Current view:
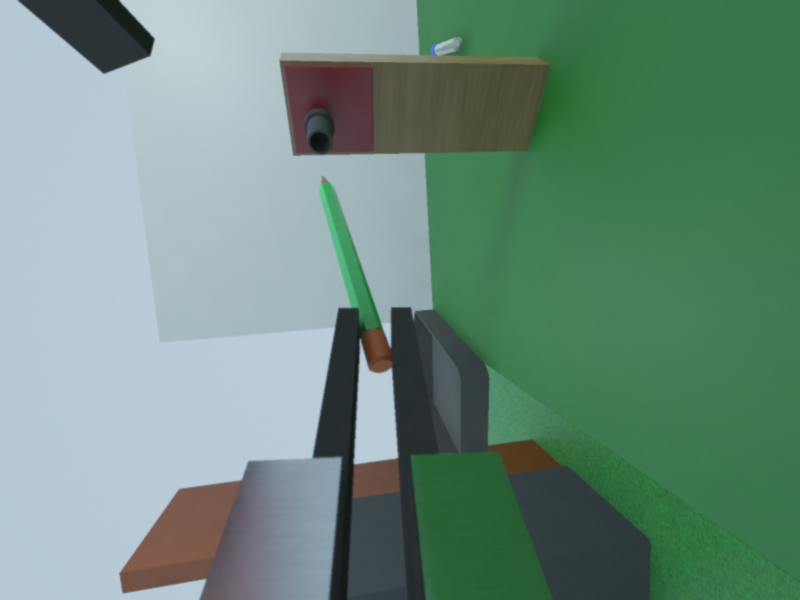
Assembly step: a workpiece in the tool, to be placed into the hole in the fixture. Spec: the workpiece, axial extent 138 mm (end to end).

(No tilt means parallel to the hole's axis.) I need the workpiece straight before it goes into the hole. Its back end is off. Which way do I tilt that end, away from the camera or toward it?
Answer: Toward the camera.
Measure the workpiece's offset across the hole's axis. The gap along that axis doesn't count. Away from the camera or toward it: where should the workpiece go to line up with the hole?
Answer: Toward it
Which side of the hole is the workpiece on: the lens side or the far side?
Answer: the far side
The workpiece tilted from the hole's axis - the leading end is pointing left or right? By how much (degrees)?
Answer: Left, 7.3°
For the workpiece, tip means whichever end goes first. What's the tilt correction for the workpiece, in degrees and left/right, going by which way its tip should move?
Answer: 7.3° right
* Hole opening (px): [320, 142]
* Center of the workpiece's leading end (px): [322, 176]
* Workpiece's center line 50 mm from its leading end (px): [337, 223]
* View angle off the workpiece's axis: 27.0°
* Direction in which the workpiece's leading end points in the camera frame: [-0.28, -0.68, 0.68]
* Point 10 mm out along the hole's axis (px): [320, 149]
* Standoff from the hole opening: 7.7 mm
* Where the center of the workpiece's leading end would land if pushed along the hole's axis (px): [322, 170]
